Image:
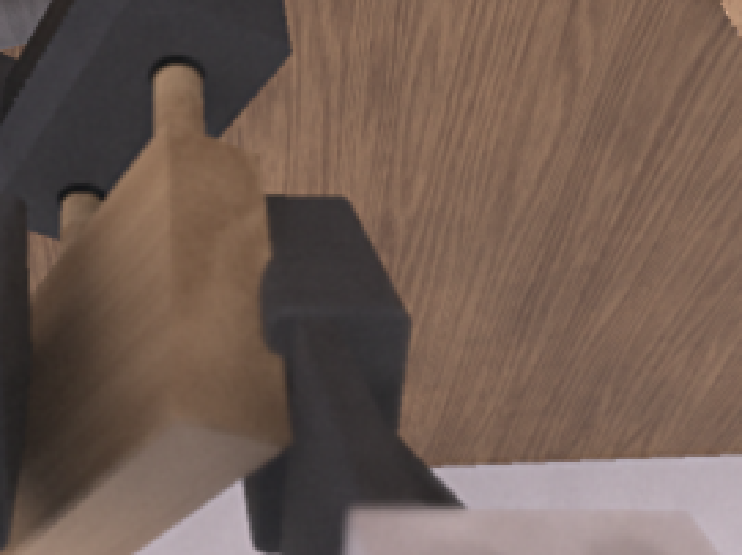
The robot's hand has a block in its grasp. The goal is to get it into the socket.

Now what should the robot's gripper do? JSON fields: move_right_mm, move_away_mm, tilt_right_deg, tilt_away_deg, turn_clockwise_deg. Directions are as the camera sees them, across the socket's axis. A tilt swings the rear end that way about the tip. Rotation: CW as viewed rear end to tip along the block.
{"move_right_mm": -0.1, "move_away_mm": -0.3, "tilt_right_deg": 0, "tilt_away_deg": 1, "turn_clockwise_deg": 0}

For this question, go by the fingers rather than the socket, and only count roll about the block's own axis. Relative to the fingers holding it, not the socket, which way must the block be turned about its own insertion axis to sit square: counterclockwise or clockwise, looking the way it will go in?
Counterclockwise

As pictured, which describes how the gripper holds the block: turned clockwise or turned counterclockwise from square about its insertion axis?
It's held turned clockwise from square.
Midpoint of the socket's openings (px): (126, 141)
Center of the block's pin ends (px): (126, 144)
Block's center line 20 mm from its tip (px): (125, 295)

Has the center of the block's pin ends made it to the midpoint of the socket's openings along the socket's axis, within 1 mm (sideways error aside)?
Yes
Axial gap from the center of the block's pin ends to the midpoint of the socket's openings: 0.3 mm
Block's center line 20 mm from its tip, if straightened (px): (125, 296)
